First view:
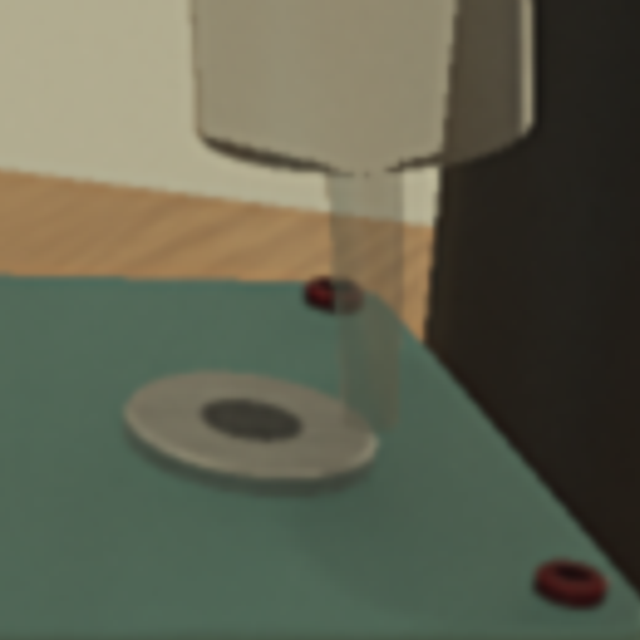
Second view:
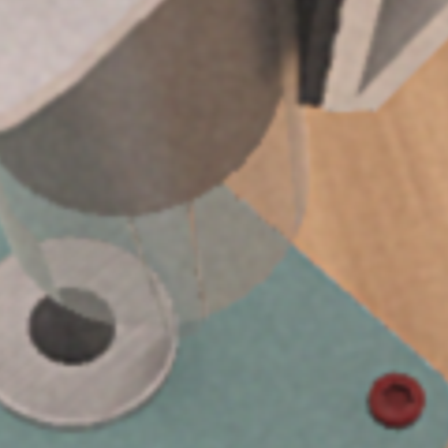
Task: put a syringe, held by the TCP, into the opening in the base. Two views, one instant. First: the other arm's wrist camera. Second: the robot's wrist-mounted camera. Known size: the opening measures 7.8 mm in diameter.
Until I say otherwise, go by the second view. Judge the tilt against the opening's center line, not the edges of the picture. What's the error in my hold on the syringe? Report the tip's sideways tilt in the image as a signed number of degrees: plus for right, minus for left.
9°
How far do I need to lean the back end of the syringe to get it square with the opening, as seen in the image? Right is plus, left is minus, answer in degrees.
9°
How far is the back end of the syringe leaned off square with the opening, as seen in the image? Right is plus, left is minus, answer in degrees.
-9°
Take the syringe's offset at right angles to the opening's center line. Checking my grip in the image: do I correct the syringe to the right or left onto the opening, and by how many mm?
Left, 9.7 mm
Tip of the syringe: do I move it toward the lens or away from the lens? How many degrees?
Toward the lens, 5°
